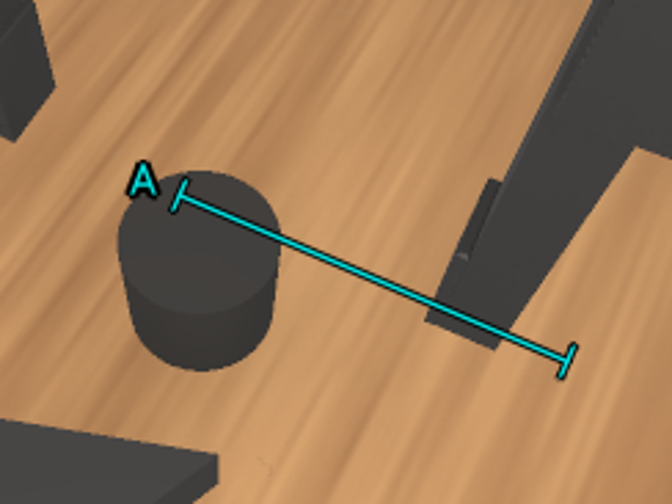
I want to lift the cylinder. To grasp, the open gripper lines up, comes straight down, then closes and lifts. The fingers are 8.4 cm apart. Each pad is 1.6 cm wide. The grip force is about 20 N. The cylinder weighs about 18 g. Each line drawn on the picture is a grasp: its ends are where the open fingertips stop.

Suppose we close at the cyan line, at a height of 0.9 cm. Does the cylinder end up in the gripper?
No.
